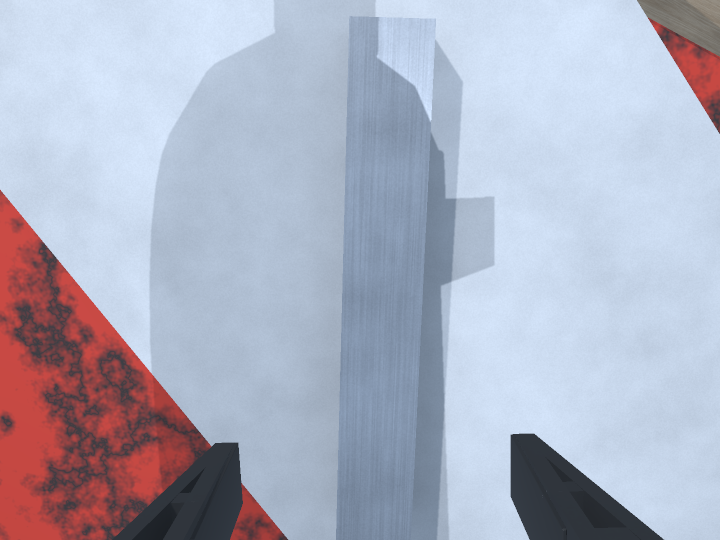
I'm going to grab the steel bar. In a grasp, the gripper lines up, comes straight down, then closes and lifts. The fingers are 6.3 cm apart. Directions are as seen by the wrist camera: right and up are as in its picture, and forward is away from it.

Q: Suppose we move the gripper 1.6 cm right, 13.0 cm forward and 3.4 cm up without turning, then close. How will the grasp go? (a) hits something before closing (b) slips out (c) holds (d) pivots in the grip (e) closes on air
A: e
